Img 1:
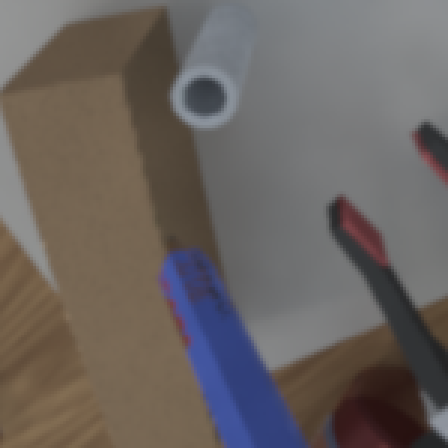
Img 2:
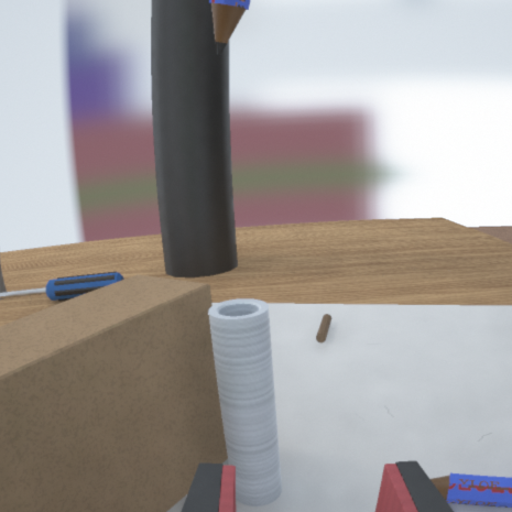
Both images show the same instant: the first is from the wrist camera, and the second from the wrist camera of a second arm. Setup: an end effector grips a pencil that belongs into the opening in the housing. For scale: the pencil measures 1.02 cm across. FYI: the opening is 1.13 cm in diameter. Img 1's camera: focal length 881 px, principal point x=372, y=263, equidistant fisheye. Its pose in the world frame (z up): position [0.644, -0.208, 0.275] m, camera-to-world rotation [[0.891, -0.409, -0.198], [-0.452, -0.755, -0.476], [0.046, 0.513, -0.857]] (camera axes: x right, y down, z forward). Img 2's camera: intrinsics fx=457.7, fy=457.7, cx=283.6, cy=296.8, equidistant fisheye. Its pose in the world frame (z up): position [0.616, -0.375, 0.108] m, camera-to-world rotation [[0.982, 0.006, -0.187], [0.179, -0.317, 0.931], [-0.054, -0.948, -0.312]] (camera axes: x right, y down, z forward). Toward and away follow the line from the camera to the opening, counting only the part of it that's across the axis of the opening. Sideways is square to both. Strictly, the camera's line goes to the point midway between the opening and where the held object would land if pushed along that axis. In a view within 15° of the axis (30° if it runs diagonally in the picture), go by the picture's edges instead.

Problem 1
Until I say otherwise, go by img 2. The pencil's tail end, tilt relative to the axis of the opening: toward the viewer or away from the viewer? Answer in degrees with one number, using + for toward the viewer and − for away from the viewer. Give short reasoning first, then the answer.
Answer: If it were straight, the pencil would be seen about 103° from end-on
It's seen about 88° from end-on
Its tail end leans 103 - 88 = 15° toward the viewer, so its leading end points away from the viewer
So: 15
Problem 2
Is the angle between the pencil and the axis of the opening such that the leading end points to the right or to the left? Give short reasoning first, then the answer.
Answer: Leading end at x=218, y=54
10 mm back along its center line: x=226, y=16
If it were straight, that would be at x=216, y=17
The difference has a component of 9.7 px to the right
At about 4.05 px/mm, that's 9.7 / 4.05 = 2.4 mm
Its tail end leans asin(2.4 / 10) = 14° that way, so its leading end points to the left
So: Left
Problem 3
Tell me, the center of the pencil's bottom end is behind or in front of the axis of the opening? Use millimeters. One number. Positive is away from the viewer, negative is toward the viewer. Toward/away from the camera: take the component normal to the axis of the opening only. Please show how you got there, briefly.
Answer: Img 2: leading end at x=218, y=54, opening at x=238, y=308
Img 1: leading end at x=171, y=238, opening at x=204, y=97
Let g be the gap along the axis, d the offset away from img 2's camera, and s the offset to the right in img 2
s ≈ -0.4 mm
In img 2 it looks 62.9 mm out along the axis: 0.94 g + 0.33 d = 62.9
In img 1 it looks 3.0 mm across the axis (right is positive): -0.93 d + 0.37 s = 3.0
Solving: g = 68.1 mm, d = -3.4 mm
So: -3.4
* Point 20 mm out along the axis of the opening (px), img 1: x=193, y=127
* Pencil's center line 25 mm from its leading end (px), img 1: x=203, y=309
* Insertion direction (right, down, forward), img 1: [-0.05, -0.51, 0.86]
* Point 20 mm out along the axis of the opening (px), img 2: x=232, y=237
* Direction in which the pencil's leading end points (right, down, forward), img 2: [-0.22, 0.83, 0.51]
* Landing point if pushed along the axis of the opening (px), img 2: x=237, y=312
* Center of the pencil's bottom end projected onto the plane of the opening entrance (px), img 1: x=213, y=107
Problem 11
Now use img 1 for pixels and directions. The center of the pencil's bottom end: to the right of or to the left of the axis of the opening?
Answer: Right
